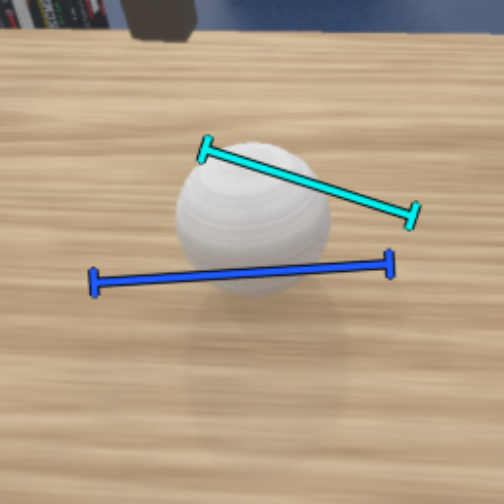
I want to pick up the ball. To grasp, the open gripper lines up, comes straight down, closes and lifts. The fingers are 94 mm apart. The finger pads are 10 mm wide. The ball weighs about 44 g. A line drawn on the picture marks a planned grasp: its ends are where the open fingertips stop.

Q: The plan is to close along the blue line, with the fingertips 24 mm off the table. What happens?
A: A finger catches its edge, and pushes it aside.
